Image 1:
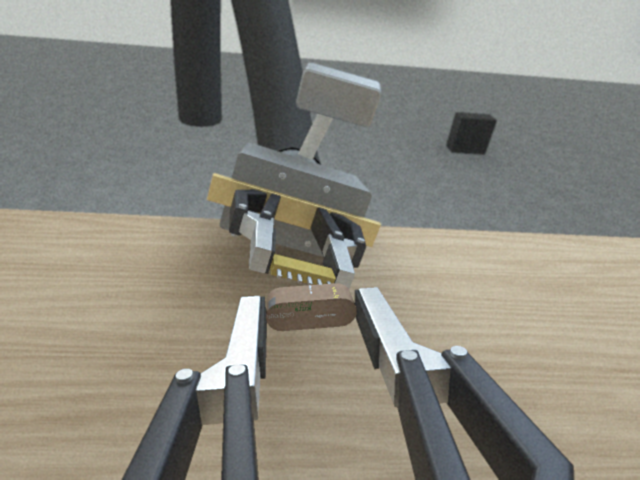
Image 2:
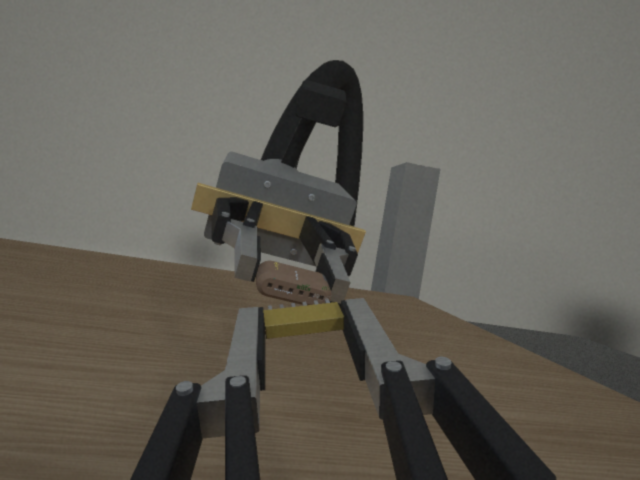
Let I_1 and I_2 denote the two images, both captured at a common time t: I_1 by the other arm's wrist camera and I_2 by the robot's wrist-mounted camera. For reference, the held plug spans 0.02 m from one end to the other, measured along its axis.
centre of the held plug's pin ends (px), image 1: [305, 283]
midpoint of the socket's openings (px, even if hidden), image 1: [307, 295]
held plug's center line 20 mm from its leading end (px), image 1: [300, 266]
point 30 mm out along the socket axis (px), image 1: [302, 268]
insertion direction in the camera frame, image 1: [0.07, 0.33, -0.94]
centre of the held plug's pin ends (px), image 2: [298, 304]
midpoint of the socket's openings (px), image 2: [296, 291]
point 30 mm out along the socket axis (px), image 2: [302, 324]
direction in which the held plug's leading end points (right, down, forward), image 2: [-0.15, -0.32, 0.94]
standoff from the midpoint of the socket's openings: 12.3 mm
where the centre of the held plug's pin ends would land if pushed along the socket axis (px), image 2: [296, 291]
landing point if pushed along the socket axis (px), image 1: [307, 295]

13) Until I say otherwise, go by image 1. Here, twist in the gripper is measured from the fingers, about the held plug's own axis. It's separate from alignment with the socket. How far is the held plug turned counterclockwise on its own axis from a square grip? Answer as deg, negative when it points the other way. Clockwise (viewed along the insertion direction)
0.0

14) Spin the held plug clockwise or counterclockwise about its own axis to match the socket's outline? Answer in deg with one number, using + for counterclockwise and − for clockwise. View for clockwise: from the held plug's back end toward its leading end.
-20.3
